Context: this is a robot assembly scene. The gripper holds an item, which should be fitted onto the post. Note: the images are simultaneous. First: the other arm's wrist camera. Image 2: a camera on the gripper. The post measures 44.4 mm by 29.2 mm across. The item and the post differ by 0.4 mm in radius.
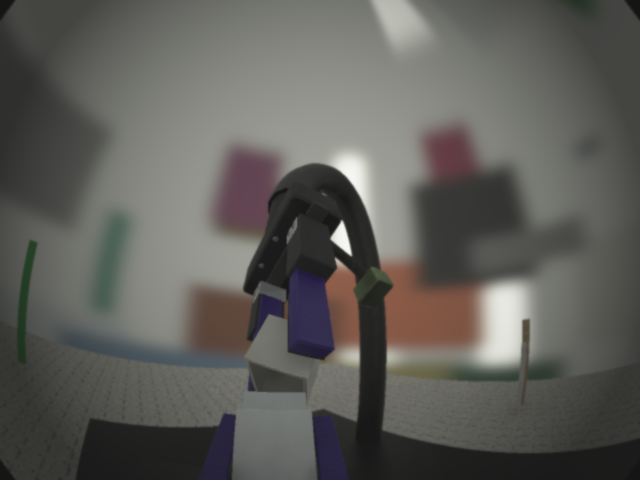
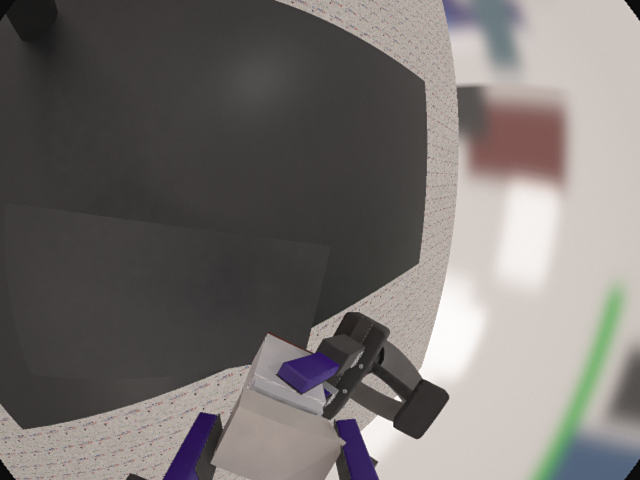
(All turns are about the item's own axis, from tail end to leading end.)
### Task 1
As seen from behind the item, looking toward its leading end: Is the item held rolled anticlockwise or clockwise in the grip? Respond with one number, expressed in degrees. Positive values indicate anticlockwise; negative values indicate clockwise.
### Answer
-25
